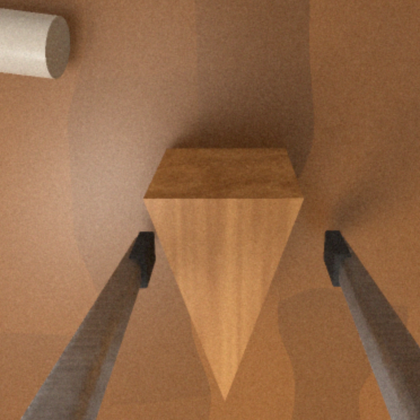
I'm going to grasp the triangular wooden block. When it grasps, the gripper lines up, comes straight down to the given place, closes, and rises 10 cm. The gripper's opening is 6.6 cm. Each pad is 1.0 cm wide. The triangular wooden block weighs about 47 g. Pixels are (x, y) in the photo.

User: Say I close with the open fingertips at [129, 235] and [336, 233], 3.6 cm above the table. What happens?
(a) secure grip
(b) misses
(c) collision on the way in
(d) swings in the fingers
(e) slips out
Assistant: a
